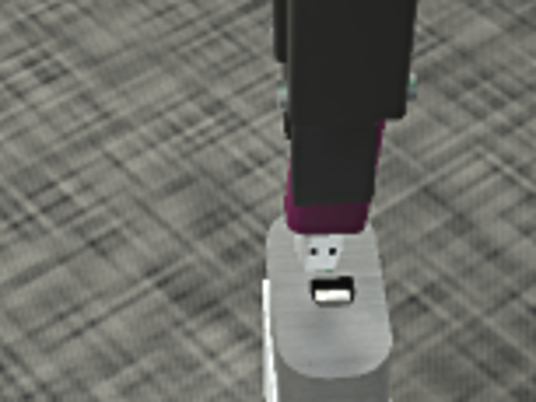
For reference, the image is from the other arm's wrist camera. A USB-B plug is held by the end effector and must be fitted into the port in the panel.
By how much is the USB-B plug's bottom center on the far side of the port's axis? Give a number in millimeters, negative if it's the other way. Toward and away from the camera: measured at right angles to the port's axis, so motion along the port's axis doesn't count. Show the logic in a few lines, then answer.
Bottom at [318, 255], port at [332, 292]
Gap along the axis ≈ 10.0 mm
Pushed straight in, it lands at [317, 291]
Its miss has a component of 0.6 px away from the camera
Scale that way ≈ 3.8 px/mm
Offset = 0.6 / 3.8 = 0.2 mm
=> 0.2

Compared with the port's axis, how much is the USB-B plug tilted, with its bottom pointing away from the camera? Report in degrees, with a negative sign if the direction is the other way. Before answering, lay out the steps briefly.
Bottom at [318, 255]
10 mm back along its center line: [323, 221]
If it were straight, that would be at [318, 218]
The difference has a component of 2.7 px toward the camera
At about 3.8 px/mm, that's 2.7 / 3.8 = 0.7 mm
Its upper end leans asin(0.7 / 10) = 4° that way, so its bottom points away from the camera
=> 4

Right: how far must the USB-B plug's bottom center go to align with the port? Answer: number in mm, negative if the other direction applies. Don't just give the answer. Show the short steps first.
Bottom at [318, 255], port at [332, 292]
Gap along the axis ≈ 10.0 mm
Pushed straight in, it lands at [317, 291]
Its miss has a component of 15.0 px left
Scale that way ≈ 5.17 px/mm
Offset = 15.0 / 5.17 = 2.9 mm
=> 2.9

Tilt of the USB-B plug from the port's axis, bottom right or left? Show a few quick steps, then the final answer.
Bottom at [318, 255]
10 mm back along its center line: [323, 221]
If it were straight, that would be at [318, 218]
The difference has a component of 5.3 px right
At about 5.39 px/mm, that's 5.3 / 5.39 = 1.0 mm
Its upper end leans asin(1.0 / 10) = 6° that way, so its bottom points left
=> Left
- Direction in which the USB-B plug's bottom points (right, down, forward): [-0.15, 0.68, 0.72]
